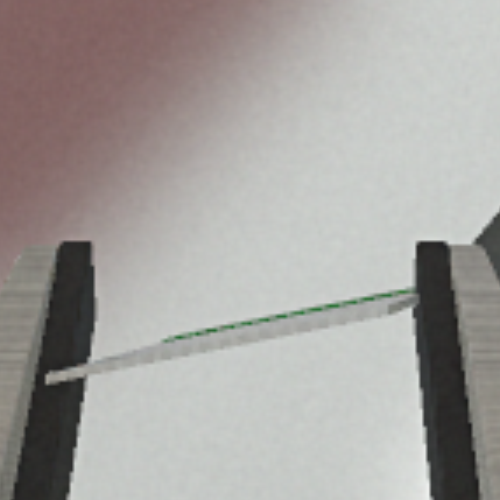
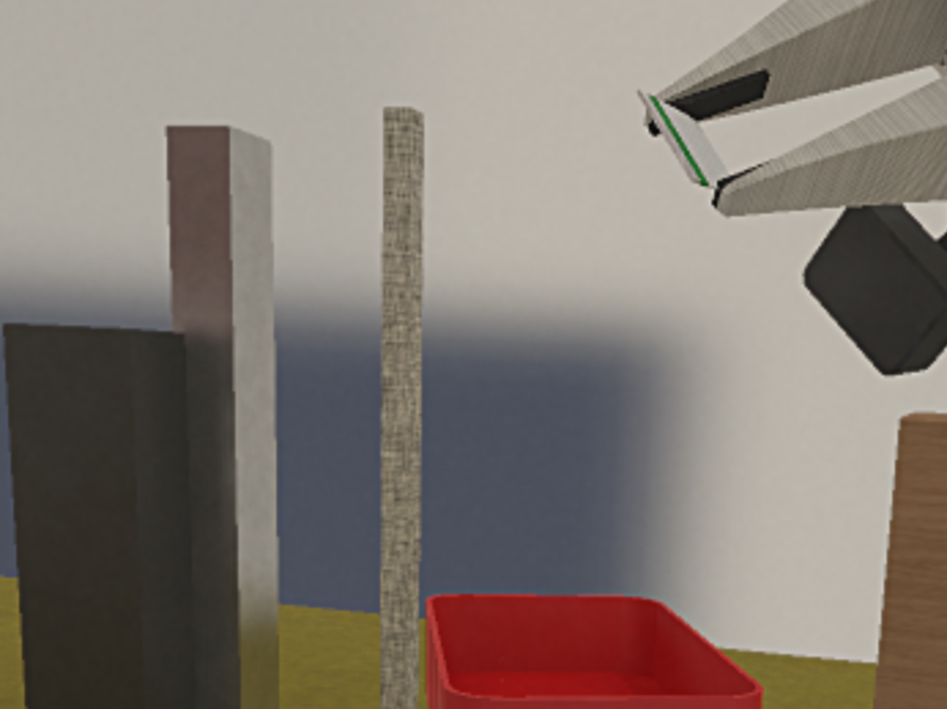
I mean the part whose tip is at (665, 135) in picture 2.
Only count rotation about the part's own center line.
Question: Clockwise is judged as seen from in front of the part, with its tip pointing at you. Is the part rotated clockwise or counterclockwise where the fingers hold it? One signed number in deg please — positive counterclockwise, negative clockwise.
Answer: -11
